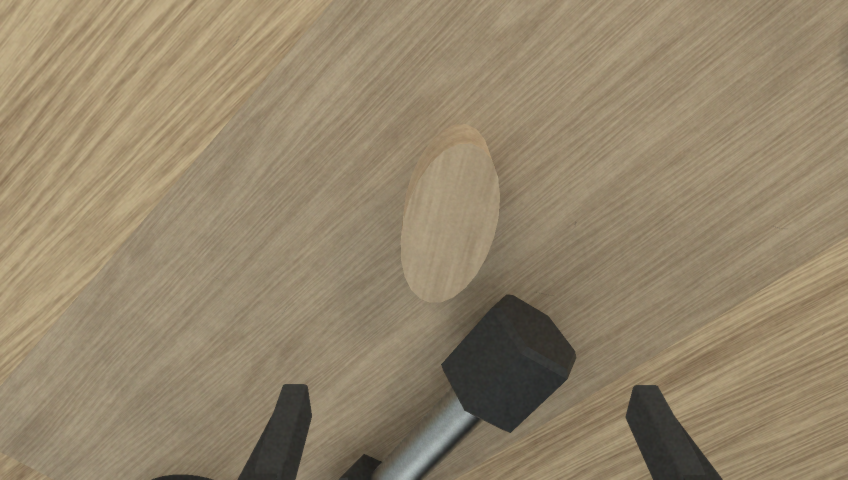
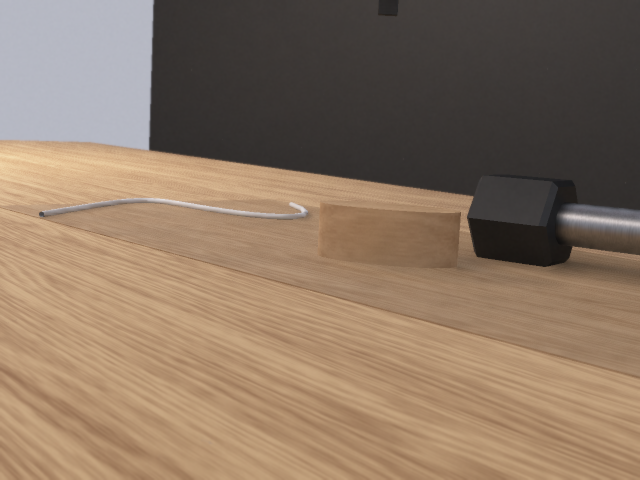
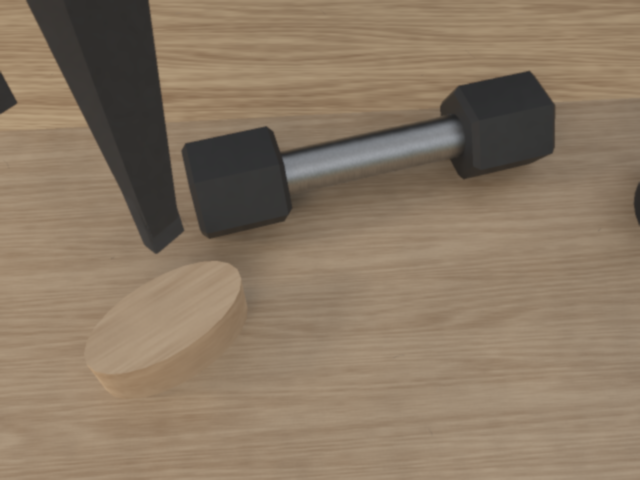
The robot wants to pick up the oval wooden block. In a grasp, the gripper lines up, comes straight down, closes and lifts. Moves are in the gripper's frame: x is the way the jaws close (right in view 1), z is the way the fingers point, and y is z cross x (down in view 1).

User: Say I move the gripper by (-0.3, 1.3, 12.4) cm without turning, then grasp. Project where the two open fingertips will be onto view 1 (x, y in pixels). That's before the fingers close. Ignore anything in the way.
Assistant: (361, 223) and (524, 223)

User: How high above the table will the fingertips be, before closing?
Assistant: 1.1 cm

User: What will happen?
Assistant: It's held firmly, and lifts cleanly.
